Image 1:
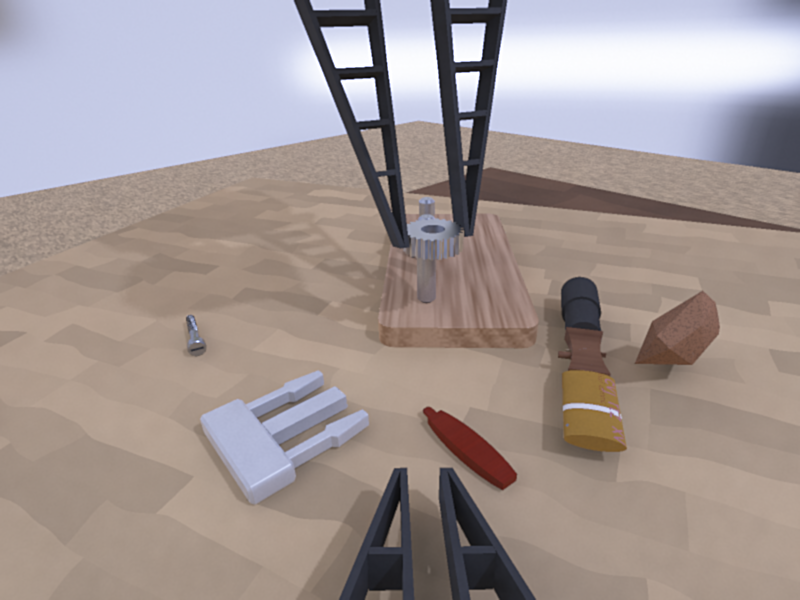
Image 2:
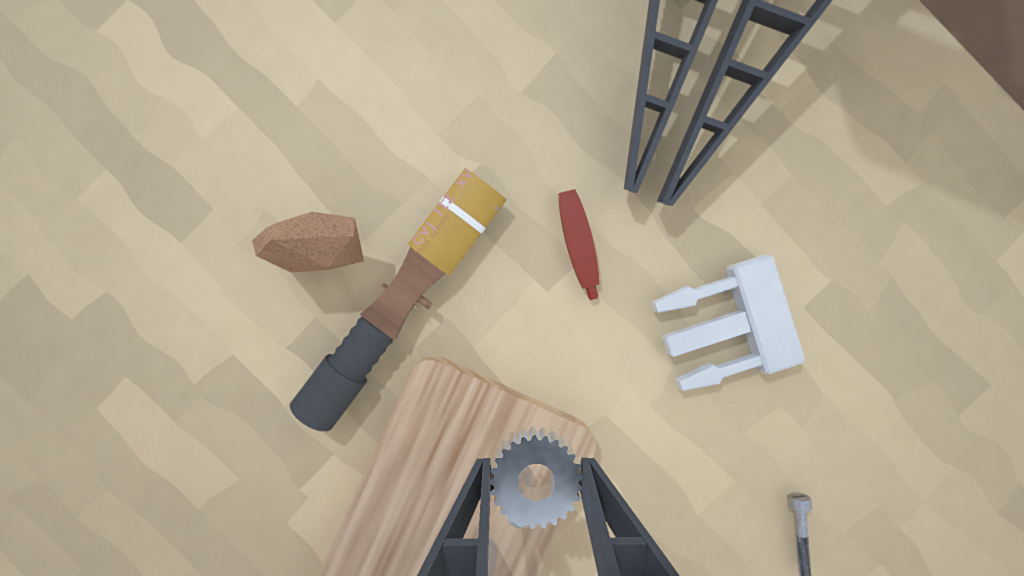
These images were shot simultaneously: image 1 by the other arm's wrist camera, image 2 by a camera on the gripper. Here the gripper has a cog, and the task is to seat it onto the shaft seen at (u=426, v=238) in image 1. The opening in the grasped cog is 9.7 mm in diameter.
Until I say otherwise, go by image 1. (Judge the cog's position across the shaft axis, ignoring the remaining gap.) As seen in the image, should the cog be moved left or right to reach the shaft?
Left
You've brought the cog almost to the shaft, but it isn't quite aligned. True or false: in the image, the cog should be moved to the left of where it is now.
True
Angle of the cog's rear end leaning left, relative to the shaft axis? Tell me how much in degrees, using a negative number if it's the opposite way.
0
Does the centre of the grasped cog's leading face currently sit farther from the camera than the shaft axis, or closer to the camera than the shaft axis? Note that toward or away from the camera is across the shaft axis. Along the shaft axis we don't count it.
closer
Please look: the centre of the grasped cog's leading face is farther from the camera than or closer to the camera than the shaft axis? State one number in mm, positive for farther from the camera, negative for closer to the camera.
-14
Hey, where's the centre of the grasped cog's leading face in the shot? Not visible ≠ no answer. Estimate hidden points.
(432, 247)
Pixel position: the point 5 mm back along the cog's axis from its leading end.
(432, 236)
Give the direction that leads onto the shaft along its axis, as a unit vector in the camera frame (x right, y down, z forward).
[0.03, 0.87, 0.49]
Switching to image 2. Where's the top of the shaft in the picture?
(522, 516)
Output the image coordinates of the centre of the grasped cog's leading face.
(534, 470)
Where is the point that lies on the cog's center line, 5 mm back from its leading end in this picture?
(535, 477)
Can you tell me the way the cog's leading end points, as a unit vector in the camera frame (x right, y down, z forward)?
[-0.02, -0.01, 1.00]
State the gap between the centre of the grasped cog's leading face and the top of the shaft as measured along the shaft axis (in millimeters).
1 mm
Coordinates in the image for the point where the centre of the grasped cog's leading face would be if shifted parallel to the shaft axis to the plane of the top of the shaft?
(534, 468)
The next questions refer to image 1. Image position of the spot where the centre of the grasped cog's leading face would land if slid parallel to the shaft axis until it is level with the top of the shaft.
(432, 250)
